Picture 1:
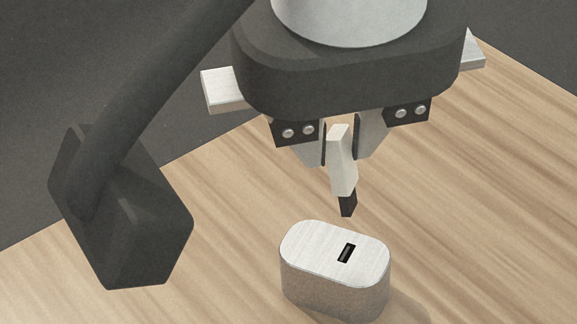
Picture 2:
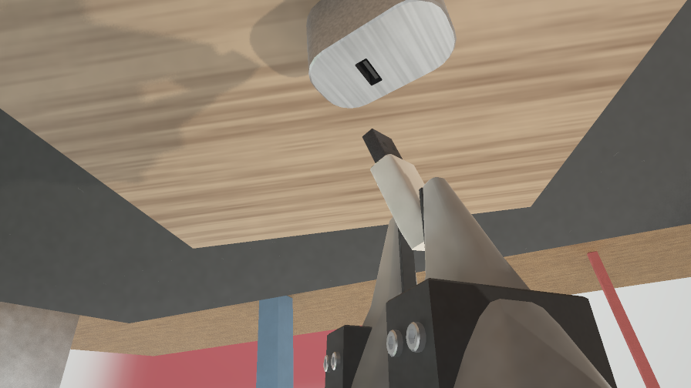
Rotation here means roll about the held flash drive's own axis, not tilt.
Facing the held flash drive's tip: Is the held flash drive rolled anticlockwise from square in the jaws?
Yes
